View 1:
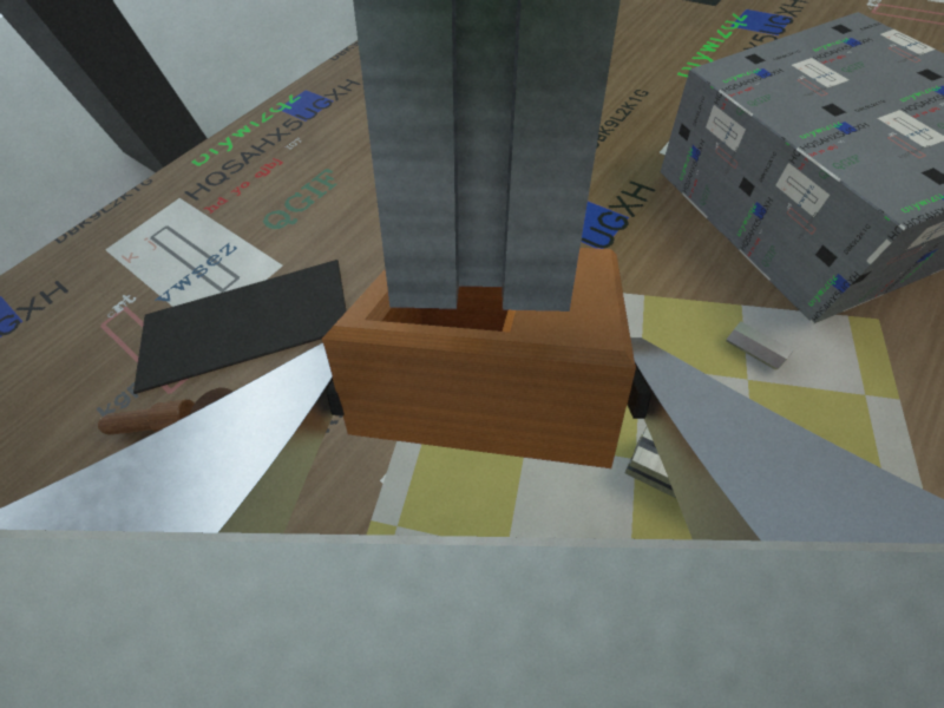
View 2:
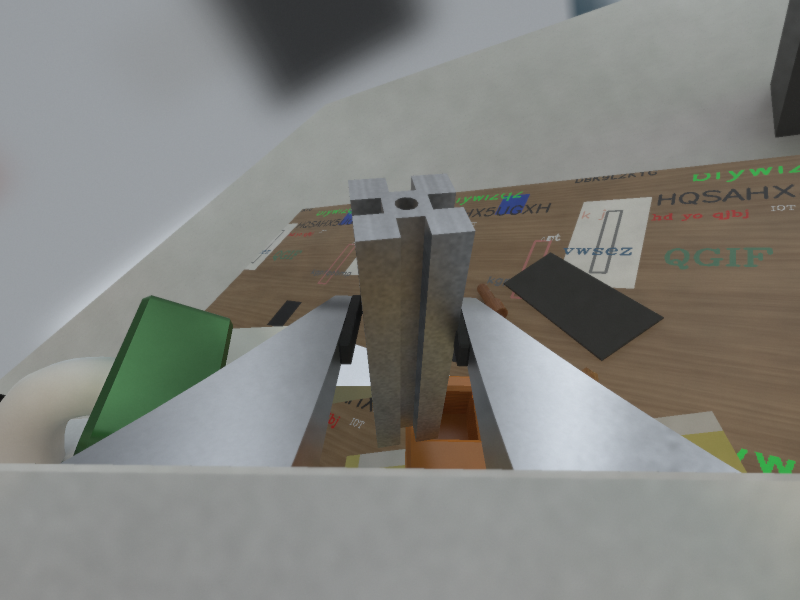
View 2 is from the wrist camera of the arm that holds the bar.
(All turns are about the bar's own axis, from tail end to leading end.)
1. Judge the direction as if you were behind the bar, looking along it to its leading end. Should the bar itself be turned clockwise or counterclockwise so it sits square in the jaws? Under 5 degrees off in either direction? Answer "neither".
clockwise

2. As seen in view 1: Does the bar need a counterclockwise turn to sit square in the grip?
no

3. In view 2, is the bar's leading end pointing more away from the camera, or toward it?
away
